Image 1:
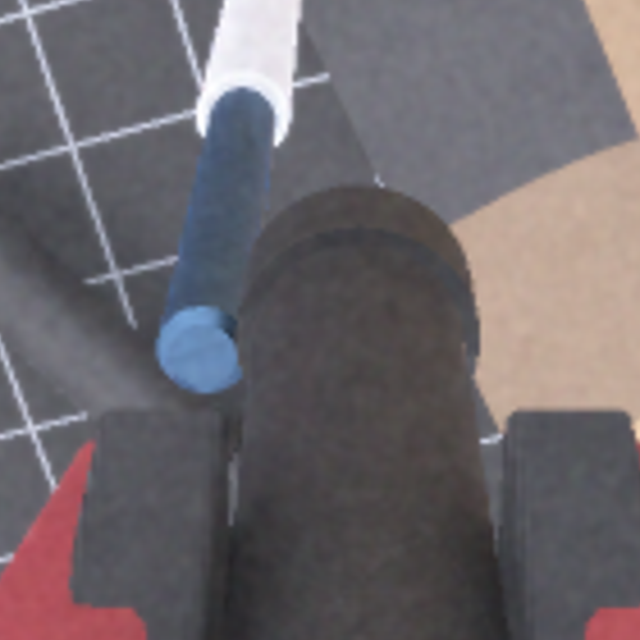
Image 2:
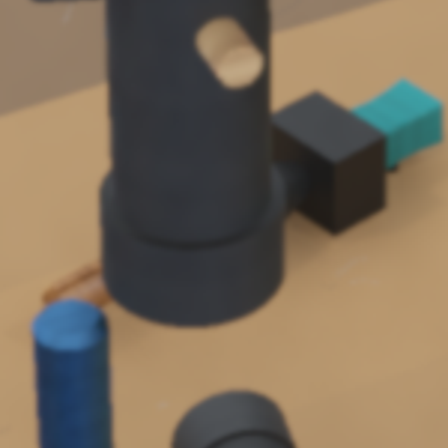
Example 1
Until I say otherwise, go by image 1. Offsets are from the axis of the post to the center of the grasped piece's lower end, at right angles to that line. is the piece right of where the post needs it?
yes

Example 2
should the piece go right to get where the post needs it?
no

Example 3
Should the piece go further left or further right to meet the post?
left

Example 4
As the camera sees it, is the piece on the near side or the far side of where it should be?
the near side

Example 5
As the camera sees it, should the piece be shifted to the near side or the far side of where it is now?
the far side
